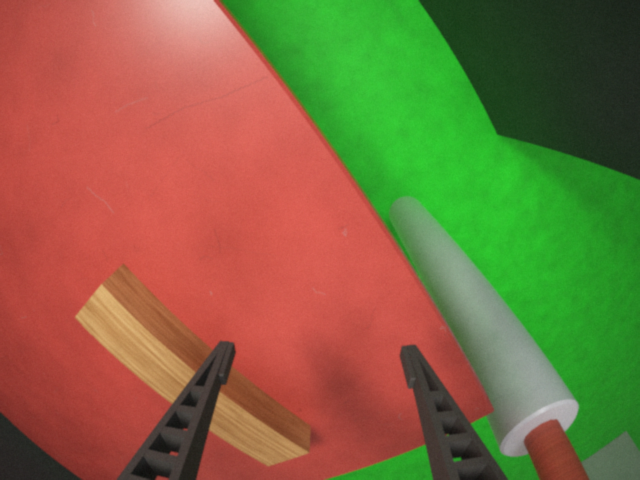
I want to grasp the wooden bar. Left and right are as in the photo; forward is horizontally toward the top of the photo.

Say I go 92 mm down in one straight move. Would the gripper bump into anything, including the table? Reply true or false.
true
